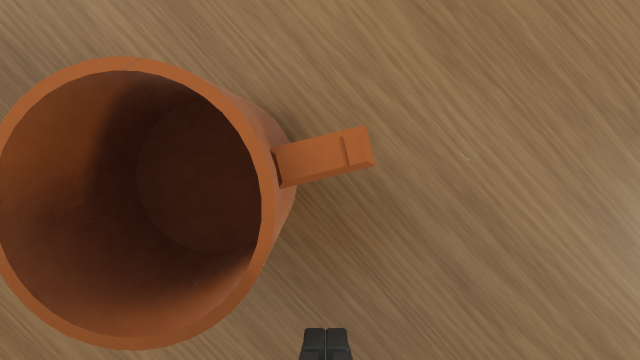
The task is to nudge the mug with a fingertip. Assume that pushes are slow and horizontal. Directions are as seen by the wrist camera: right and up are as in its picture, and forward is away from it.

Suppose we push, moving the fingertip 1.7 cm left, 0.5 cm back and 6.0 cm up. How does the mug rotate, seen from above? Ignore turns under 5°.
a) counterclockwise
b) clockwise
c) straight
a
